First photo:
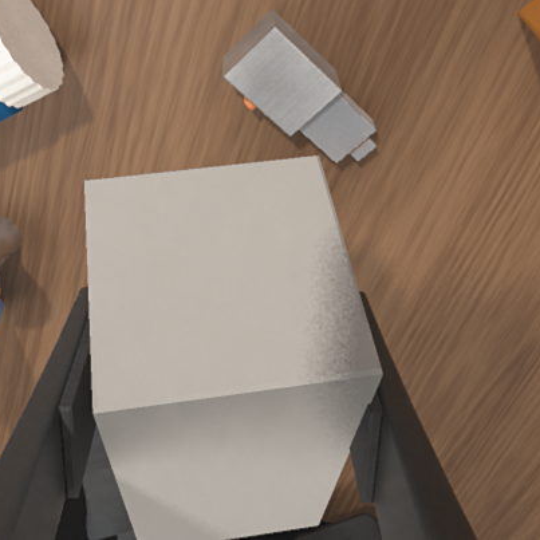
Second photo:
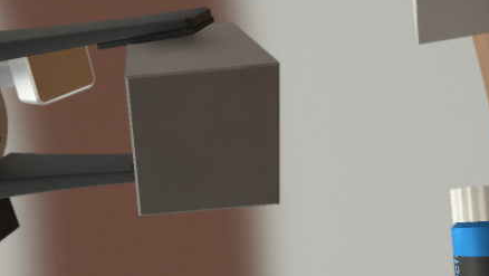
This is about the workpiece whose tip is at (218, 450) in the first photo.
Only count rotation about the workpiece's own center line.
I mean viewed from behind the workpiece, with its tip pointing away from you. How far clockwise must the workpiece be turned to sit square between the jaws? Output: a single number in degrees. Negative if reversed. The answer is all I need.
9
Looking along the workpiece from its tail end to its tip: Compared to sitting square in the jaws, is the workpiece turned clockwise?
no
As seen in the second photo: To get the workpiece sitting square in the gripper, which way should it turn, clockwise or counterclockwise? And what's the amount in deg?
counterclockwise, 9°
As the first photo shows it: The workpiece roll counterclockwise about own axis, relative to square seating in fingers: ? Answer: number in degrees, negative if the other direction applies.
9
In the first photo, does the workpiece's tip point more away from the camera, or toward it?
away
